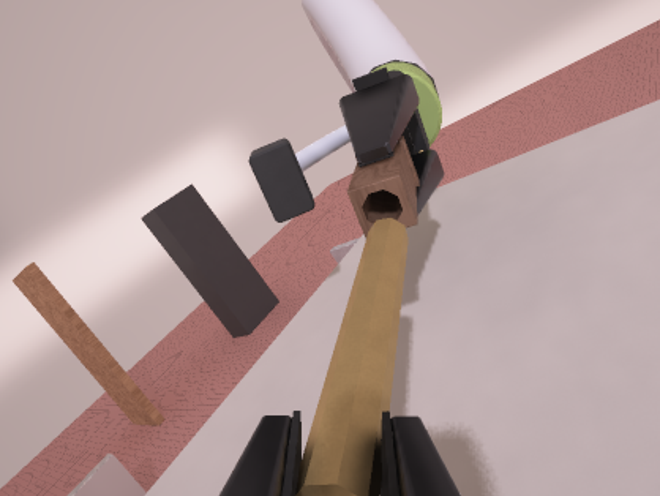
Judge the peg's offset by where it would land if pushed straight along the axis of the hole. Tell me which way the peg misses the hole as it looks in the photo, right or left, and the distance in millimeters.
Right, 3 millimeters

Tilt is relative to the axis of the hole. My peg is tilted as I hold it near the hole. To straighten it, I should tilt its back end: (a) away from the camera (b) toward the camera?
b

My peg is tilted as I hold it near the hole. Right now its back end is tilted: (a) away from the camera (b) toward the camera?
a

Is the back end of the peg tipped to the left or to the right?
left

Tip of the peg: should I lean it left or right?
Left.

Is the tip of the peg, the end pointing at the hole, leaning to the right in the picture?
Yes
